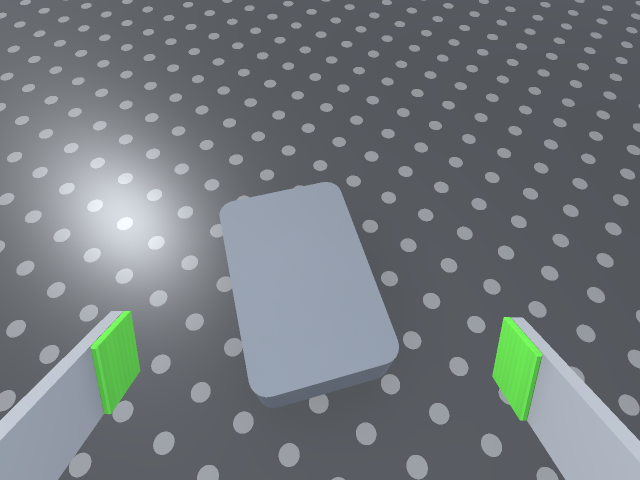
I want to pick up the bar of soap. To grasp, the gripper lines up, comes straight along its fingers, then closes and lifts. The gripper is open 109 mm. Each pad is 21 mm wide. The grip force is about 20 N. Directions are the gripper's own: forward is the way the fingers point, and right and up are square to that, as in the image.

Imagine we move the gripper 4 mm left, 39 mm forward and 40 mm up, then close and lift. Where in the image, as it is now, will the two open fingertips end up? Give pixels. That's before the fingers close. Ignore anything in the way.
(159, 185) and (459, 190)

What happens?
The fingers miss it, and close on air.

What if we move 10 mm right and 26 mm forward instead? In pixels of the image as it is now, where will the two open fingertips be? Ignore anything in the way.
(196, 301) and (496, 306)

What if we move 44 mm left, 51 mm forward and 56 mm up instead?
(60, 134) and (348, 139)

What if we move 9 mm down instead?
(140, 365) and (492, 371)

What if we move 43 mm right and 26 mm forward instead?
(285, 302) and (584, 307)
